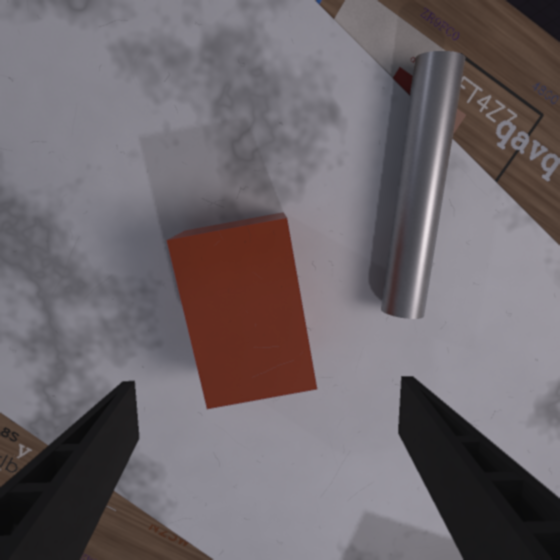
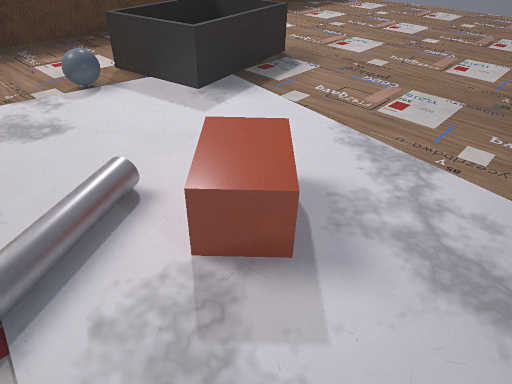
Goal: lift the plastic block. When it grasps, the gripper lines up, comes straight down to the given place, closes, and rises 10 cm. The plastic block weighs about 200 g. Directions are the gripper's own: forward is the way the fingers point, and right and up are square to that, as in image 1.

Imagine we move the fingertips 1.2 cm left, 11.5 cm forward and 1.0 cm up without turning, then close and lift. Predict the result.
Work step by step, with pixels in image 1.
Open fingertips: [176, 282] and [311, 280]
Their height above the table: 2.4 cm
Way in: clear.
The fingers overlap it by 2.1 cm from their tips.
Width at the pads: 5.9 cm
Once gripped, the pads press on it about 10° from head-on.
Weight: about 200 g
Center of mass: [247, 305], 1.3 cm horizontally from the middle of where it's gripped
The pads can hold that.
Answer: It's held firmly, and lifts cleanly.
